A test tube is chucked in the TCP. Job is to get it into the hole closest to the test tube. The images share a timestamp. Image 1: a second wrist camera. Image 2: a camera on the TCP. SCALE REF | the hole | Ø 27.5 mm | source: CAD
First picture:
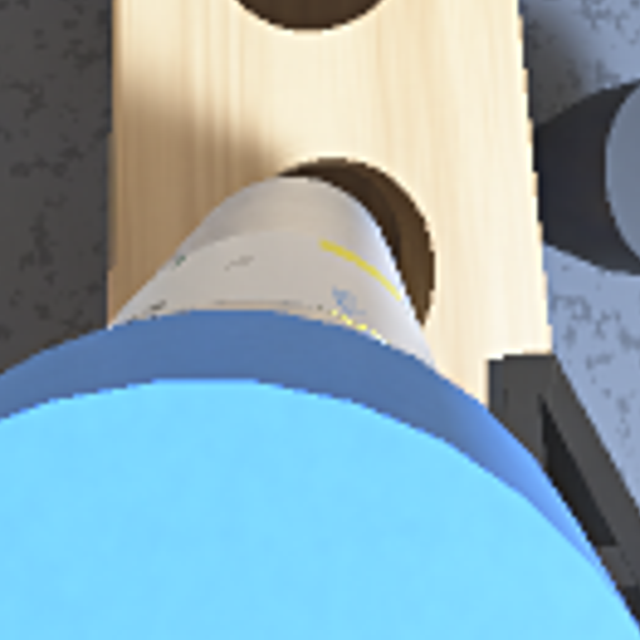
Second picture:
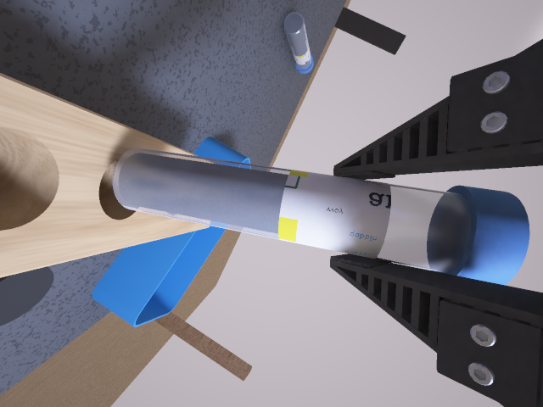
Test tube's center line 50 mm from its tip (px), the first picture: (267, 385)
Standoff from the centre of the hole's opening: 5.4 mm
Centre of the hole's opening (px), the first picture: (326, 275)
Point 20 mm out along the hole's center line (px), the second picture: (167, 197)
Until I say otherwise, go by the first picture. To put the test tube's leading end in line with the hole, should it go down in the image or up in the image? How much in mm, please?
Up, 1.8 mm
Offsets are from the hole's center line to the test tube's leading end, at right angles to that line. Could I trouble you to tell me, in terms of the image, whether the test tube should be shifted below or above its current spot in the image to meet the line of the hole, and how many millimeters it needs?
Above, 1.8 mm
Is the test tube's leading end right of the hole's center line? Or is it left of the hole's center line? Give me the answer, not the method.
Left
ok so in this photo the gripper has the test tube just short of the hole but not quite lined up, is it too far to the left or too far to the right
too far to the left
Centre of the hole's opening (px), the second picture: (125, 189)
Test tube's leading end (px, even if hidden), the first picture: (284, 295)
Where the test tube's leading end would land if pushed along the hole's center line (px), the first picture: (284, 292)
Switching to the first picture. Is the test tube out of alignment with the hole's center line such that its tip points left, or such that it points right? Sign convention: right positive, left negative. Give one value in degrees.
1
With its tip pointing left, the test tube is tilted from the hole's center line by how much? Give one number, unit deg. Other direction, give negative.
-1
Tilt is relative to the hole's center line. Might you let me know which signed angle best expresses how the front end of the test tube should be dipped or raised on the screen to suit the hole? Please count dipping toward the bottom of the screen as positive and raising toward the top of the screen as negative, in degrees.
+4°
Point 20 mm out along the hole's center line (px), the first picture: (330, 287)
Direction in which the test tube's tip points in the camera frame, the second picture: [-0.97, -0.17, 0.20]
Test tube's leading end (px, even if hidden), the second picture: (136, 179)
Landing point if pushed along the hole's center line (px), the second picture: (125, 176)
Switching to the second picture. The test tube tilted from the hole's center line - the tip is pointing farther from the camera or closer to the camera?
Farther
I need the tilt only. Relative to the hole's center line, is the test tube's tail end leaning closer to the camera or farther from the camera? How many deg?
Closer, 4°
